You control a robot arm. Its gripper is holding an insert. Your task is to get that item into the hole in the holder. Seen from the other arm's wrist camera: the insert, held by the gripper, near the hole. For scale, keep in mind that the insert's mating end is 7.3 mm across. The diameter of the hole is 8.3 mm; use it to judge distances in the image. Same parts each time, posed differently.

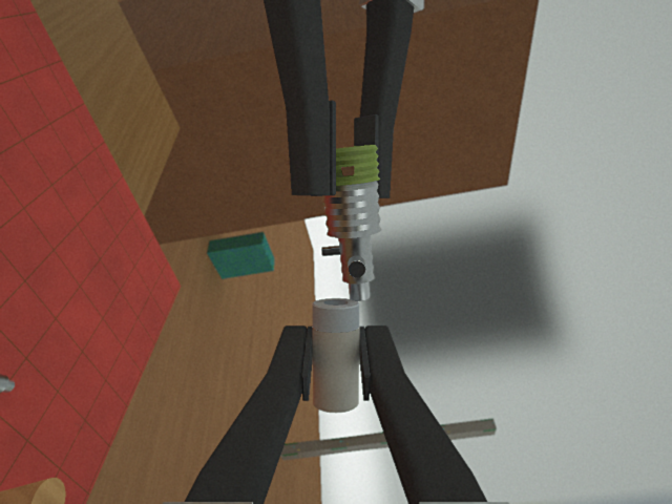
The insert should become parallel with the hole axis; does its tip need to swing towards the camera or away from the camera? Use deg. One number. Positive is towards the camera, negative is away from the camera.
9
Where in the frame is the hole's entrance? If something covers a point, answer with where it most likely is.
[335, 302]

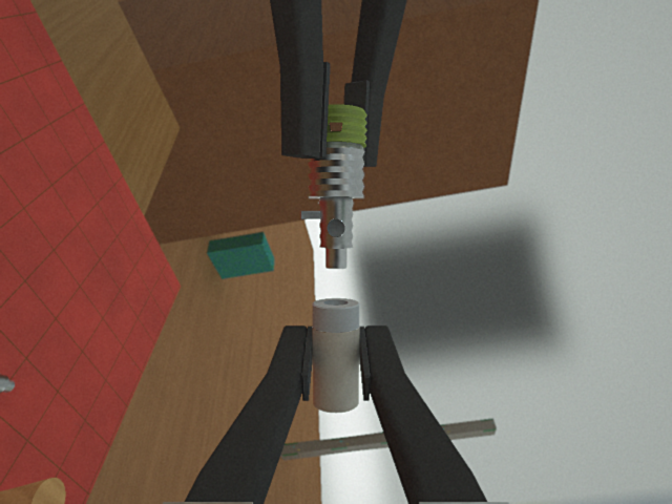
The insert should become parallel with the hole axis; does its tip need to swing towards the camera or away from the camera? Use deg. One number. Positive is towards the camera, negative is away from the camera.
0
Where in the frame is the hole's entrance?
[335, 302]
